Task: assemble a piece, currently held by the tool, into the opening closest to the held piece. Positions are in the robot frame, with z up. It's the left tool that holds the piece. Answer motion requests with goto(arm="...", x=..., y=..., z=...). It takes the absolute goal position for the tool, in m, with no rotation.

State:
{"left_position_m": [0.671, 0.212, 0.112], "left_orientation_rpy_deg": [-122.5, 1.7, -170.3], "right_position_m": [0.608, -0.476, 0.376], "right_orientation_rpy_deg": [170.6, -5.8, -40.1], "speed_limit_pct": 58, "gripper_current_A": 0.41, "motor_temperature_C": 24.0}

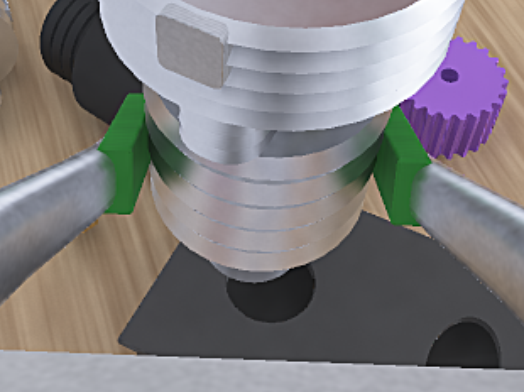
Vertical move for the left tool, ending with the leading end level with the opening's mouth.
goto(arm="left", x=0.671, y=0.212, z=0.080)

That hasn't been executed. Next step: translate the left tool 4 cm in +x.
goto(arm="left", x=0.711, y=0.212, z=0.112)
